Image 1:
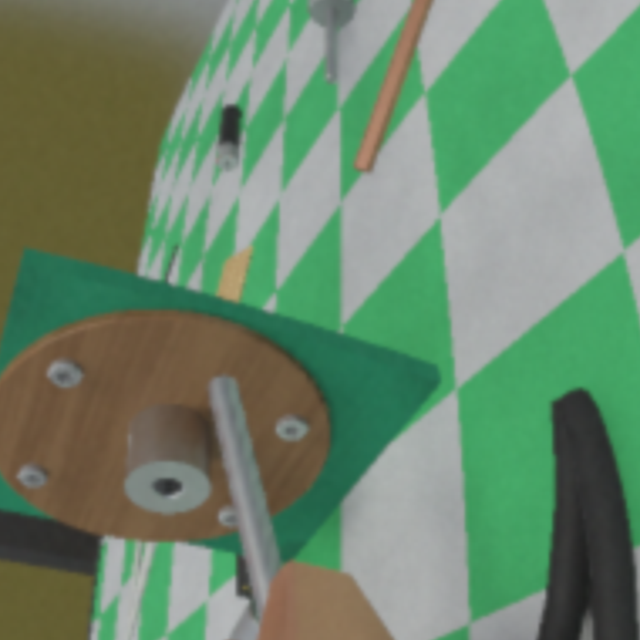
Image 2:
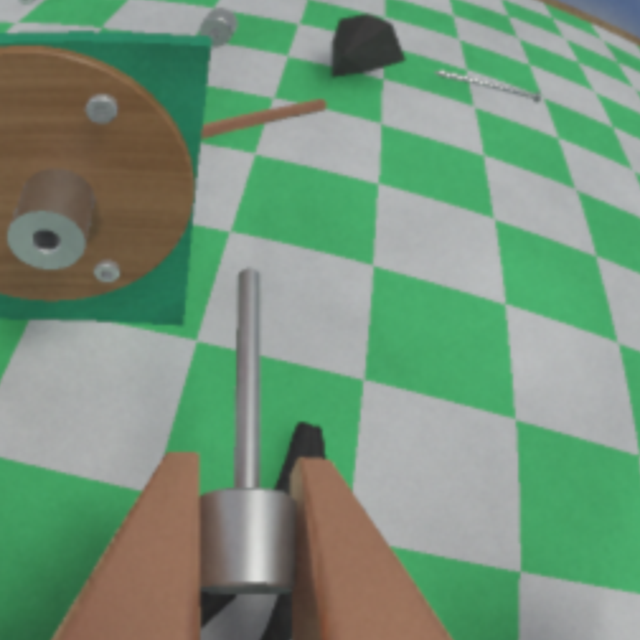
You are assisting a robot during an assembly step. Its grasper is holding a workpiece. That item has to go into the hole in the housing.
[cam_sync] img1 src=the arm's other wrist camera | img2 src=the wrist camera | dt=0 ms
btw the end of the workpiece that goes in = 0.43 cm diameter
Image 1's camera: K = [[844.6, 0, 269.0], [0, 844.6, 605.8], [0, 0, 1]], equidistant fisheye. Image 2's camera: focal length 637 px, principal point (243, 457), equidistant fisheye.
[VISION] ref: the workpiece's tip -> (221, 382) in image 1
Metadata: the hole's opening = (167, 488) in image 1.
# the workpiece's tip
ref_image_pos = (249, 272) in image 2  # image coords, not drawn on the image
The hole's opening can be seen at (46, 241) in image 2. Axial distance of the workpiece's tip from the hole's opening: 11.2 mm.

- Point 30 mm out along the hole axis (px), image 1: (163, 626)
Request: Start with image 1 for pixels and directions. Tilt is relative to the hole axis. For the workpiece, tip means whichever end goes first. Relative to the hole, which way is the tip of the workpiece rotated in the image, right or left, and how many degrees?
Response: Left, 10 degrees
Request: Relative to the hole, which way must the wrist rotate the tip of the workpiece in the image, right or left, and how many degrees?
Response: Right, 10 degrees
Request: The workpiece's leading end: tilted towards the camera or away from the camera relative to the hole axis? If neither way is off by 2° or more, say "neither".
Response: Towards
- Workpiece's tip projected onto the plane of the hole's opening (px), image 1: (221, 332)
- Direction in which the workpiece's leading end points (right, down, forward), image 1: [-0.21, -0.89, 0.40]
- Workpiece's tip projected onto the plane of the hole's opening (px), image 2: (248, 234)
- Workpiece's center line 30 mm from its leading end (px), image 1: (262, 559)
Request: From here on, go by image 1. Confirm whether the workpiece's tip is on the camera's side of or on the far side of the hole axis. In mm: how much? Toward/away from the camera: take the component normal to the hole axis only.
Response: Camera's side, 40.7 mm
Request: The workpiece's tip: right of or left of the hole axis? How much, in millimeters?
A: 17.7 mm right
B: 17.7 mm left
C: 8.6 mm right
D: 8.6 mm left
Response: C
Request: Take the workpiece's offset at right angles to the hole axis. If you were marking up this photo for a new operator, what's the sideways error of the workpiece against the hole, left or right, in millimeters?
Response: Right, 8.6 mm
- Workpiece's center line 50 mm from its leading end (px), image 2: (245, 535)
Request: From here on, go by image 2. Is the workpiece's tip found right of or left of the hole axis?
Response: Right
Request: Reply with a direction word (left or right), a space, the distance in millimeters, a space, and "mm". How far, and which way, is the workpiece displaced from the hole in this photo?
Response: right 40.8 mm
